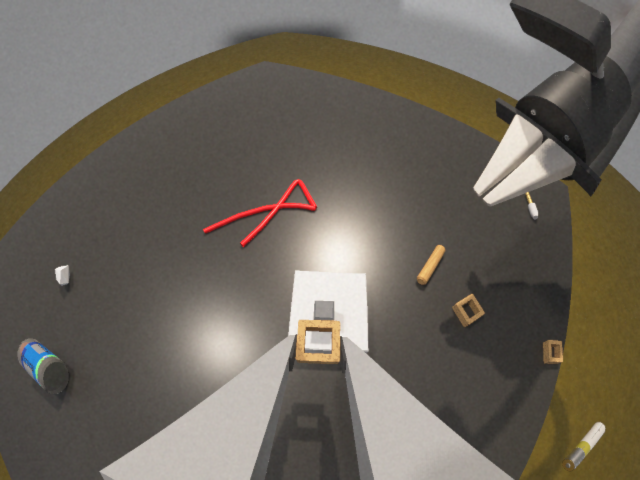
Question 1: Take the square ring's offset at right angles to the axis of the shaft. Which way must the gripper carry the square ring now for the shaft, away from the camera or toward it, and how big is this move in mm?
Away from the camera, 31.2 mm.

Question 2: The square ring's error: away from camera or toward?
Toward the camera.

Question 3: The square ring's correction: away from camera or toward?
Away from the camera.

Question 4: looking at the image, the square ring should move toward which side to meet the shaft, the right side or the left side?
the right side

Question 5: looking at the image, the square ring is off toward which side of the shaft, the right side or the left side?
the left side
